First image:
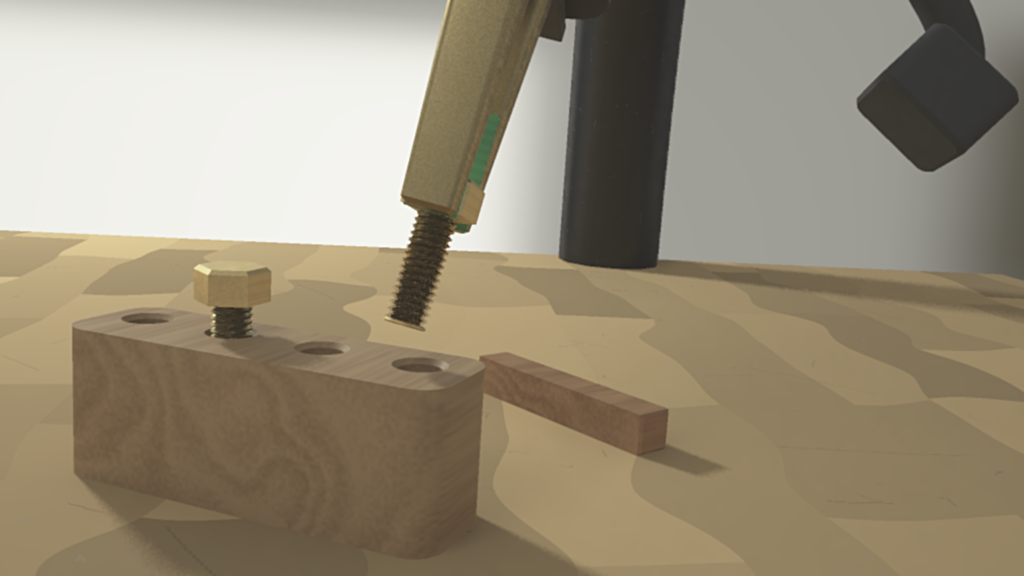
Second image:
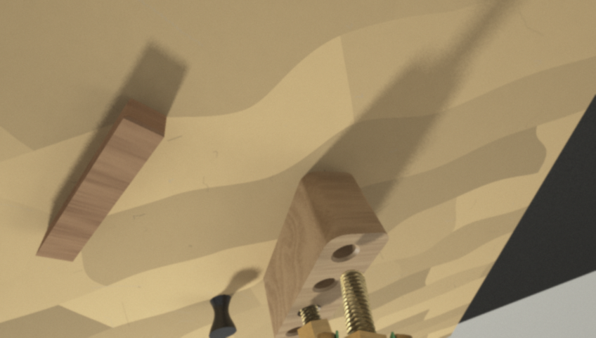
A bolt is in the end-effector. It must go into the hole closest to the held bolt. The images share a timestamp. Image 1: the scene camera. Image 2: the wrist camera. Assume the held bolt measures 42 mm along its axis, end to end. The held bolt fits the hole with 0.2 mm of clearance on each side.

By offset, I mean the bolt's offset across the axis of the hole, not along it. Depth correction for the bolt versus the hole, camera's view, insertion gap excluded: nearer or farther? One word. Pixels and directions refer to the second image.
nearer
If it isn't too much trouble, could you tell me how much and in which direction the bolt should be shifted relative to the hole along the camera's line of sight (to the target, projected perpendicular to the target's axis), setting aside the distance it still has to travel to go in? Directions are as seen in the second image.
5 mm toward the camera
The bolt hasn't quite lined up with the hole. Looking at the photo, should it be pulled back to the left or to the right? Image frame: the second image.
It should be pulled back to the right.
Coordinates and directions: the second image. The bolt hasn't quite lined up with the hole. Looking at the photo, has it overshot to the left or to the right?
It has overshot to the left.
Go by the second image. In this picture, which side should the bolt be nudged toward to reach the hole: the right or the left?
It should be nudged toward the right.
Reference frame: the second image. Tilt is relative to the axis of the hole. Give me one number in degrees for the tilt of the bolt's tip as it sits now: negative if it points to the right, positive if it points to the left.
-12°
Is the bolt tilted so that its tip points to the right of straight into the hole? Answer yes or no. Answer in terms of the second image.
yes
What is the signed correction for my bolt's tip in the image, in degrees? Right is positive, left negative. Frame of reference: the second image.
-12°
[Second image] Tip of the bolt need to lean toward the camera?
Yes
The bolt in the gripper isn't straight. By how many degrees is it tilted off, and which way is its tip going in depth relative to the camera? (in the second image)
16°, tip away from the camera
